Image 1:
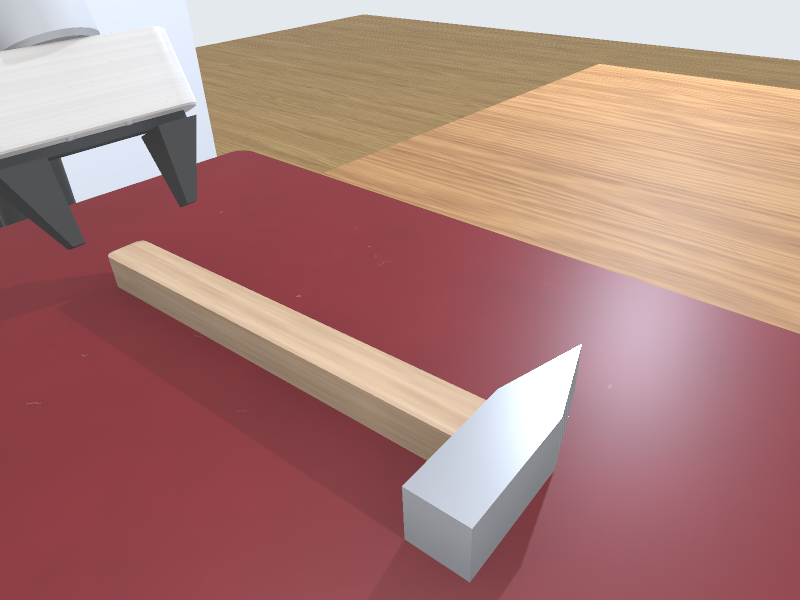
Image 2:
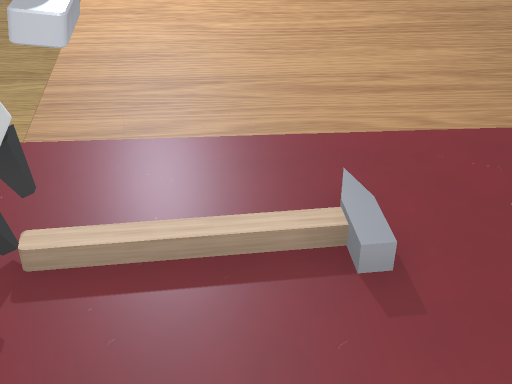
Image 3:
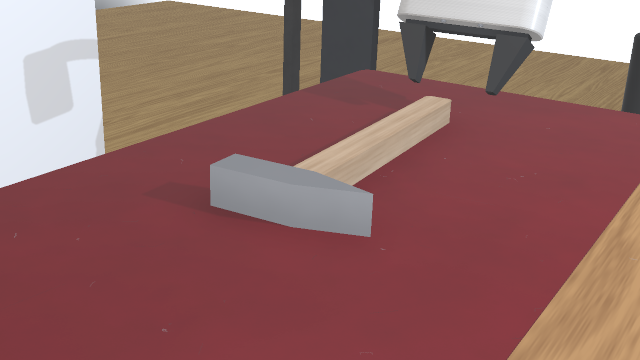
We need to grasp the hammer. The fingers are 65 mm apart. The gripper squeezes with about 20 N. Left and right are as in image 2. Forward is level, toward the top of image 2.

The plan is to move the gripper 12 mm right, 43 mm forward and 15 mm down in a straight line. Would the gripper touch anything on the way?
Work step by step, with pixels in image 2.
Path of the gripper's tip: (21, 220) to (54, 204)
Height above the table: 31 mm to 16 mm
After 28 mm, a finger hits the hammer at (27, 242).
Answer: Yes.
